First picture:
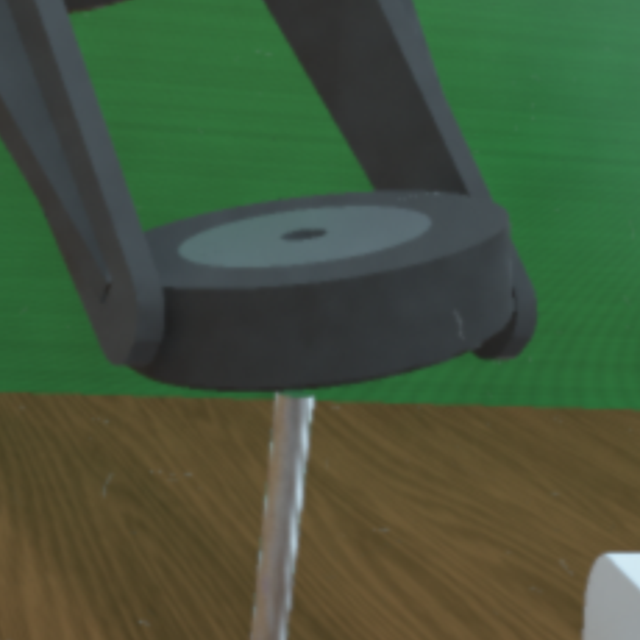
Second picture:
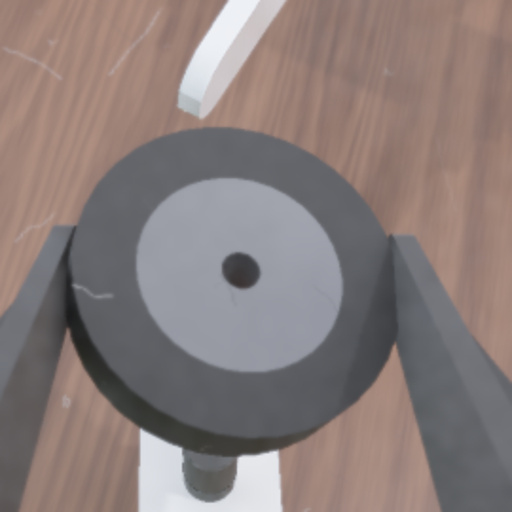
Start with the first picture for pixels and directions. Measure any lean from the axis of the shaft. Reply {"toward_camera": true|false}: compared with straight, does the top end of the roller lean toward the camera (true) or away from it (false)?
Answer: {"toward_camera": true}

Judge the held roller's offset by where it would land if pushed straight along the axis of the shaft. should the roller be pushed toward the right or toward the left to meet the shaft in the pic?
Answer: toward the left

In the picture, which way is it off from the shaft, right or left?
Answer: right

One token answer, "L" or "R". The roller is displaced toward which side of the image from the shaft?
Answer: R

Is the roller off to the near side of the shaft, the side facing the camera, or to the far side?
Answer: near

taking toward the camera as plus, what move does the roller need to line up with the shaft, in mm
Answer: -3 mm

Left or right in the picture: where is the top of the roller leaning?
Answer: Left

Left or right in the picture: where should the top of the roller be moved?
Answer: Right
